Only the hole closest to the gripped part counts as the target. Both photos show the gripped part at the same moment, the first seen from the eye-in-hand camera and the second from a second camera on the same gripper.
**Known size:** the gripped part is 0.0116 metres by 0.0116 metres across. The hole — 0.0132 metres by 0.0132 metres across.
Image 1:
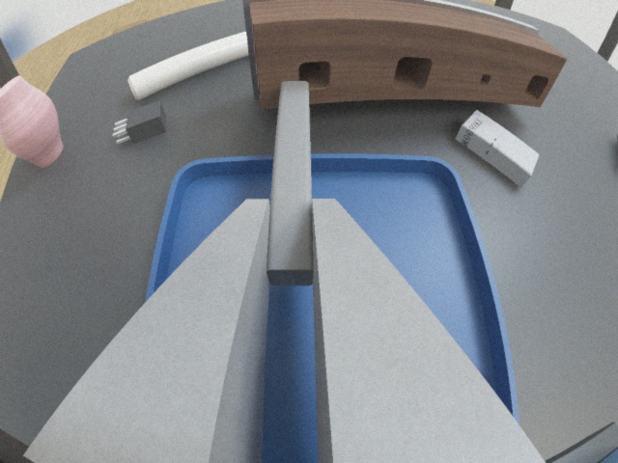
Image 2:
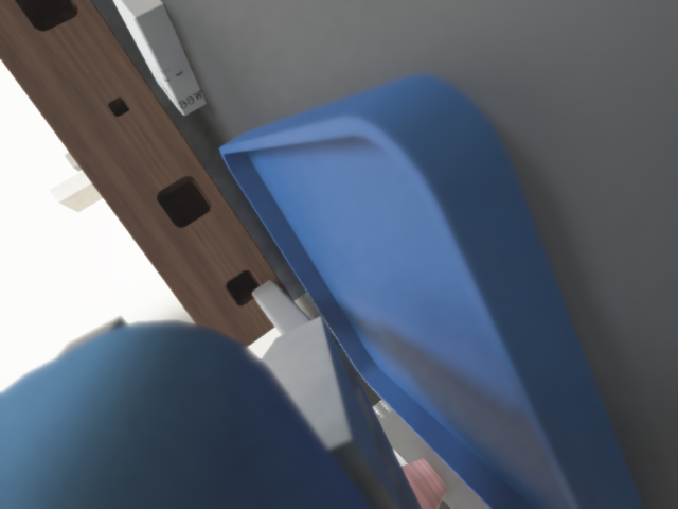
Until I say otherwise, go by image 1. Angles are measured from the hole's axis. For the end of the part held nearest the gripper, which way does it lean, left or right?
left
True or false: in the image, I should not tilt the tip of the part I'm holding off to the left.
False
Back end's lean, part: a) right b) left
b
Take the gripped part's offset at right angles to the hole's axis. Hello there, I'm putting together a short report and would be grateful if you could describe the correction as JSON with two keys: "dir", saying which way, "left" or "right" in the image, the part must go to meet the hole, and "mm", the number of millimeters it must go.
{"dir": "right", "mm": 10.3}
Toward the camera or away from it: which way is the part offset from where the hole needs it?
Away
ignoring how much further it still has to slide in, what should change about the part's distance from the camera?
make it closer
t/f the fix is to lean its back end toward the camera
false
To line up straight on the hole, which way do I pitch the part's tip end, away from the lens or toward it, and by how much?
Toward the lens, 3°
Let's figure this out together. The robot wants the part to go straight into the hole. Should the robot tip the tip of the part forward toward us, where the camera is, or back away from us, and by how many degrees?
Forward toward us, 3 degrees.
